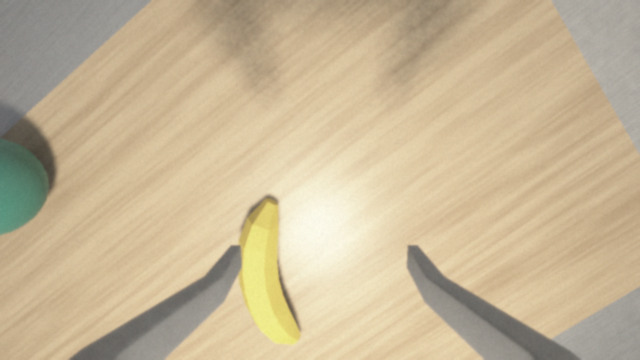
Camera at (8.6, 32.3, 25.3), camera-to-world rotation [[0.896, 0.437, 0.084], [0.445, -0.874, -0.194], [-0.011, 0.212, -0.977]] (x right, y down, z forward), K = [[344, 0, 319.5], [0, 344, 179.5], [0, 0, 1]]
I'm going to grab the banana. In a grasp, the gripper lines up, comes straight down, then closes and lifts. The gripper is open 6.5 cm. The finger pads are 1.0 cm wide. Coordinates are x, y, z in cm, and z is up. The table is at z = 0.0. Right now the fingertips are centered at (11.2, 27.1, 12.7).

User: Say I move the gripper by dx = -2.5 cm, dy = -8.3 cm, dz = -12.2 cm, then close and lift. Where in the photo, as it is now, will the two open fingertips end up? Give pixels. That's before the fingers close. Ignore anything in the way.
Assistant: (206, 264) and (289, 264)

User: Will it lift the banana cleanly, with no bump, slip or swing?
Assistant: Yes.

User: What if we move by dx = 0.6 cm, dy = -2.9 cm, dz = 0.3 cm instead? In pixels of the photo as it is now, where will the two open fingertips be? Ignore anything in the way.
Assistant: (225, 326) and (387, 327)

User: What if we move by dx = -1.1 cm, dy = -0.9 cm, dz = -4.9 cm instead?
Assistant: (237, 222) and (359, 222)

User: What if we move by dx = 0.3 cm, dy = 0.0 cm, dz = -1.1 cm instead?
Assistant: (254, 249) and (407, 249)
